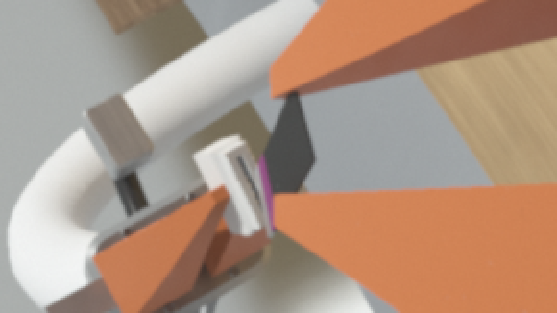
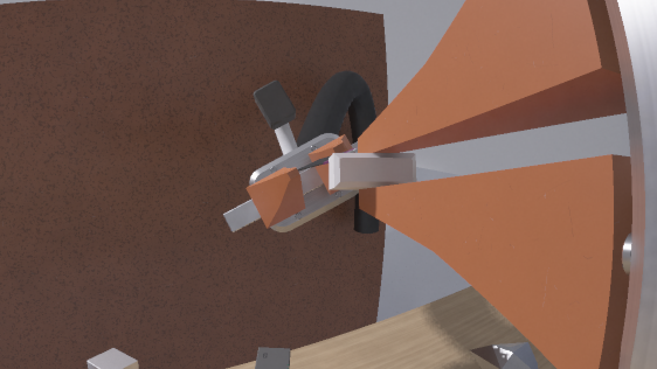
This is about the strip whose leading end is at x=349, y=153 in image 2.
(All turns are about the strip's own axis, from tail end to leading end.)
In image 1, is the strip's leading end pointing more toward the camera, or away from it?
Away
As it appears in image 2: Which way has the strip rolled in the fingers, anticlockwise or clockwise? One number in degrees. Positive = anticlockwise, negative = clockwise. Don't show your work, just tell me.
-6
